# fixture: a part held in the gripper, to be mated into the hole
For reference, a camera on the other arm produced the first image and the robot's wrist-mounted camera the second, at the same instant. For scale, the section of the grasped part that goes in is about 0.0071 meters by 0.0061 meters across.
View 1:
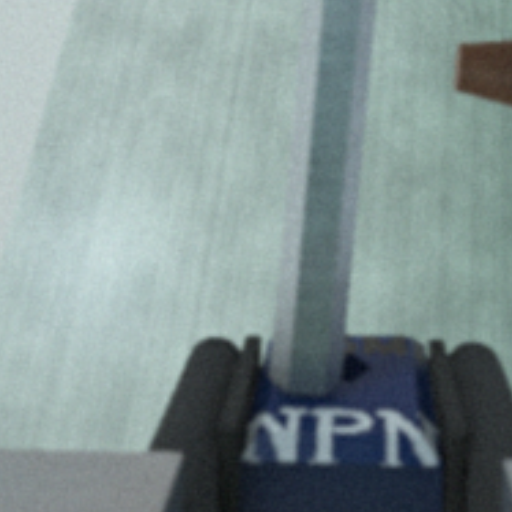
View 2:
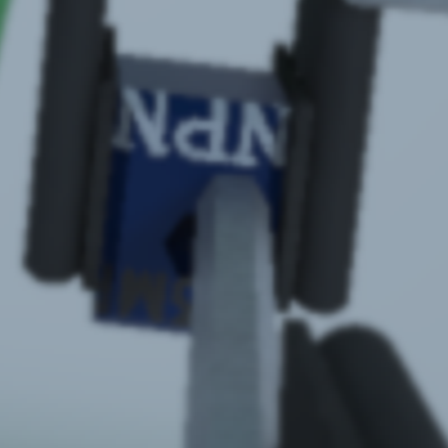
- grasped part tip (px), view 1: [304, 384]
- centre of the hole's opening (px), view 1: [333, 366]
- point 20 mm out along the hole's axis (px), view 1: [336, 176]
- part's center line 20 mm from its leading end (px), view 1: [323, 182]
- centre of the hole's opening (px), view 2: [200, 247]
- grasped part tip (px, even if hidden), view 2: [233, 202]
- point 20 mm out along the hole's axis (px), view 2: [214, 321]
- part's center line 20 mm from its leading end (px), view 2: [233, 277]
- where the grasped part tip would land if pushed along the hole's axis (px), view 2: [232, 201]
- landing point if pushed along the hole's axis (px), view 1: [304, 389]

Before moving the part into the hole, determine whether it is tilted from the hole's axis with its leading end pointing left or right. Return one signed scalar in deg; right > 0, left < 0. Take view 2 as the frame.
5

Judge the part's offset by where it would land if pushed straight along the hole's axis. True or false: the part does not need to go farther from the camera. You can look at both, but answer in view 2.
False

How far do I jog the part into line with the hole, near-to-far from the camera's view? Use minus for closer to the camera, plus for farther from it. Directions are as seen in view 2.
+4.0 mm
